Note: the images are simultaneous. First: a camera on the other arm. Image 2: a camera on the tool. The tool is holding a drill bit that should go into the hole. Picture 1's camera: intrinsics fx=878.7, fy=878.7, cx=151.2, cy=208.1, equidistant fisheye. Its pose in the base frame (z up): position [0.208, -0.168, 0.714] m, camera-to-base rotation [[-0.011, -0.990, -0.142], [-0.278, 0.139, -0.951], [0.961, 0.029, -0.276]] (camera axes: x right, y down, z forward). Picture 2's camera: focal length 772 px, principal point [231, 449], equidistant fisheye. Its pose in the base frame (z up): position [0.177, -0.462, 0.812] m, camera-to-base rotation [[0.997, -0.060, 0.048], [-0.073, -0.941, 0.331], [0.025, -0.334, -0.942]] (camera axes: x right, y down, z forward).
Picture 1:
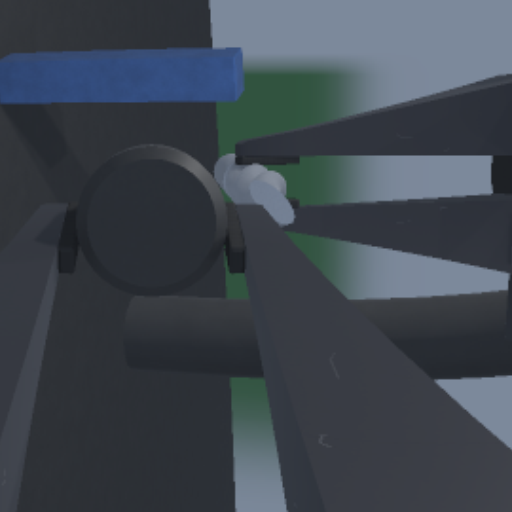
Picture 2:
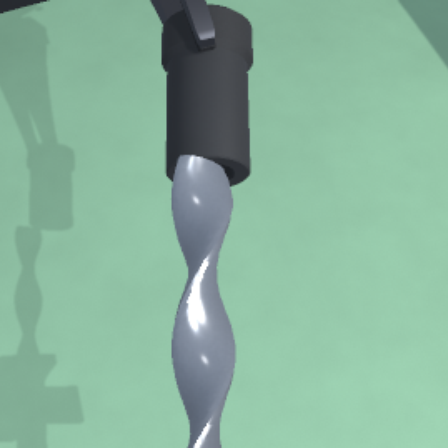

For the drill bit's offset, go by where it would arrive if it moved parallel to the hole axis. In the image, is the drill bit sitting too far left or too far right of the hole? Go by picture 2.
Left
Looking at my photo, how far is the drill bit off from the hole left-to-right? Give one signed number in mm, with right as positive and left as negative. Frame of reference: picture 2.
-1.4 mm
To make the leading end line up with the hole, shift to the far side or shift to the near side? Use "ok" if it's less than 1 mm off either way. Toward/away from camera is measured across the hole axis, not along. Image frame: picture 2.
far side
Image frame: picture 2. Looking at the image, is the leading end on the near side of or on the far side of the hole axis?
near side
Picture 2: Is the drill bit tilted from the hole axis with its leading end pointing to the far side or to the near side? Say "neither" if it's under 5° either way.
neither
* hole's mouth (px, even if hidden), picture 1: [151, 198]
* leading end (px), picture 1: [272, 202]
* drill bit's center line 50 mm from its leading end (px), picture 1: [250, 185]
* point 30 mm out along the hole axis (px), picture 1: [151, 187]
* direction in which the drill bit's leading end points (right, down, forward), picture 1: [-0.02, 0.10, -1.00]
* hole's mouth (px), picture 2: [208, 174]
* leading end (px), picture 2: [201, 165]
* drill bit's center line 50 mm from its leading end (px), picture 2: [204, 401]
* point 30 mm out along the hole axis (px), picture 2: [209, 290]
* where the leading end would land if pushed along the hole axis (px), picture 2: [201, 125]
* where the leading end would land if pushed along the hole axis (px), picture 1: [278, 206]
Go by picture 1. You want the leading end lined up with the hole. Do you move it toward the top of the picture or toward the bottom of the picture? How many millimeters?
up, 1.6 mm
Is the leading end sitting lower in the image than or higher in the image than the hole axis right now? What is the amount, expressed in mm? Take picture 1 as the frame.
lower, 1.6 mm
